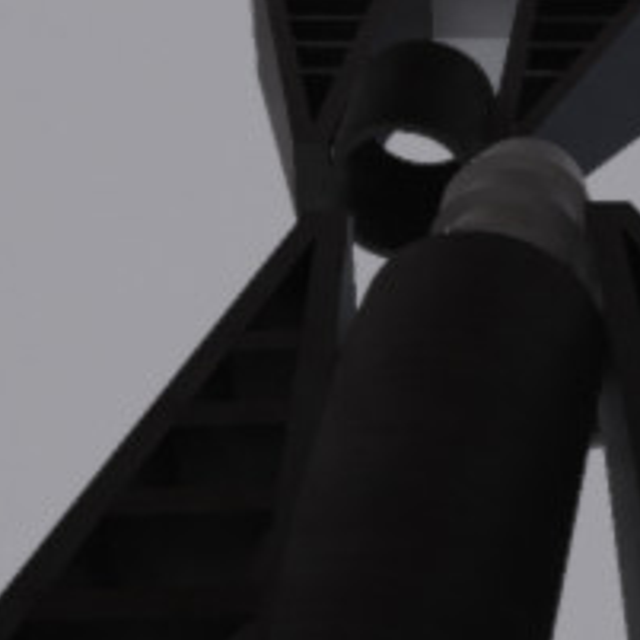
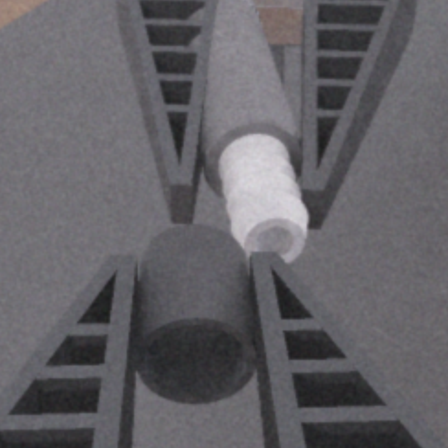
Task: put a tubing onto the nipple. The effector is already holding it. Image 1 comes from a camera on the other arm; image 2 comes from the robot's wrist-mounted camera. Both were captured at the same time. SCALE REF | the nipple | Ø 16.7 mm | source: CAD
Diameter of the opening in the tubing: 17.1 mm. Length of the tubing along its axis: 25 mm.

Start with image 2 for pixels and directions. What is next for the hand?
Swing the tubing's back end 4.8° right, pivoting on its leading end. Shift the tubing 17 mm right and 16 mm away from the camera. Then guide it straight on.
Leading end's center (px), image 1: (402, 193)
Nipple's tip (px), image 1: (527, 191)
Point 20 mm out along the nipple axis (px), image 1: (551, 112)
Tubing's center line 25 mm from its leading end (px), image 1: (424, 107)
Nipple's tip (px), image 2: (274, 242)
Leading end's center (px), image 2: (193, 266)
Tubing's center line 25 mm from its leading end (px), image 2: (196, 362)
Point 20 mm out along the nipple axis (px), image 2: (291, 304)
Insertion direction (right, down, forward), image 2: [-0.11, -0.65, 0.75]
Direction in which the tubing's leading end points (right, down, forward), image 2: [-0.03, -0.66, 0.75]
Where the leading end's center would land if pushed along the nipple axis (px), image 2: (182, 197)
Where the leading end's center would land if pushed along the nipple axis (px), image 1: (363, 283)

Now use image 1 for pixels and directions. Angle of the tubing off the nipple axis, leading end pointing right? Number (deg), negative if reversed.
4.7

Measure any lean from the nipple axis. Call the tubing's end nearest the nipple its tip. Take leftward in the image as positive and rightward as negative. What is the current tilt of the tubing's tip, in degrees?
-4.7°
